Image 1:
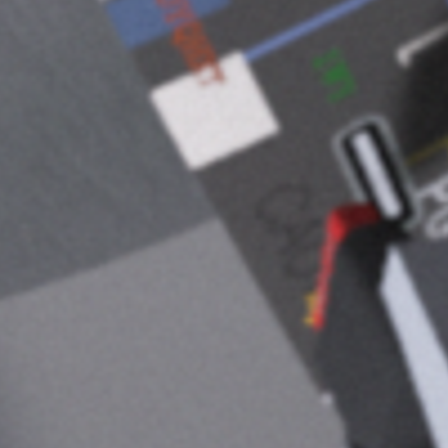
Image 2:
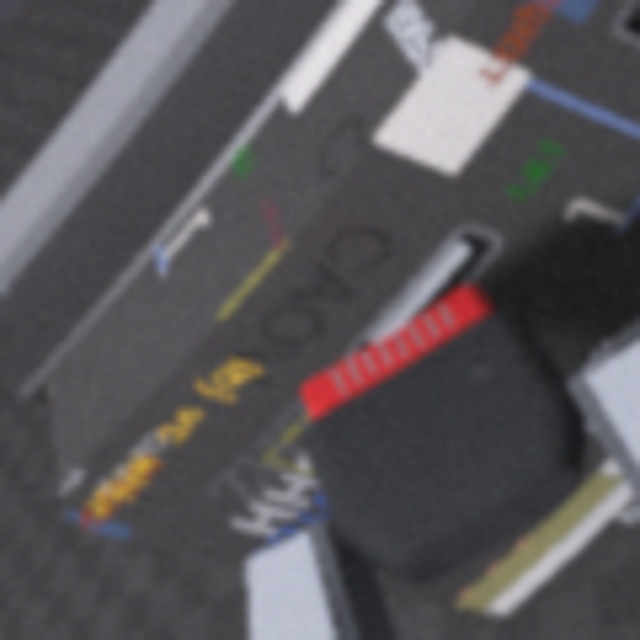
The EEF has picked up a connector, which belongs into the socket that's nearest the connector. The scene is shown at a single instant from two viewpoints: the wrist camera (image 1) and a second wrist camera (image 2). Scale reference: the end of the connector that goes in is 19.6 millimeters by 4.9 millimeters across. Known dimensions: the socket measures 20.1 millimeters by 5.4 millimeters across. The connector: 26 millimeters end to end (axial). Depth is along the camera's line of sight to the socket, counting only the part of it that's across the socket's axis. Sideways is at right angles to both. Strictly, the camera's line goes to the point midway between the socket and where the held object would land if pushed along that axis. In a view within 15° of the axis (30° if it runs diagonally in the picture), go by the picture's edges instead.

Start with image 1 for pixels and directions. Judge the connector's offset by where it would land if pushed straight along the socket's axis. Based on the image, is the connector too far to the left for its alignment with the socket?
Yes

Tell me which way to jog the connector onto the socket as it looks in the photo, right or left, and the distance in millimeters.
Right, 9 millimeters

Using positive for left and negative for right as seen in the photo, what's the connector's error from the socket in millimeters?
+9 mm

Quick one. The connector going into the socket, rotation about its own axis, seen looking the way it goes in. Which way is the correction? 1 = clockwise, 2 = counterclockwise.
2

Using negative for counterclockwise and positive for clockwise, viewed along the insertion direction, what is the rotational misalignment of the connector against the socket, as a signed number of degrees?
+25°

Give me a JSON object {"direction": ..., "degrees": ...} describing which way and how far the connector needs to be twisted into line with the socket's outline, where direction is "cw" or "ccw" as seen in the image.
{"direction": "ccw", "degrees": 25}
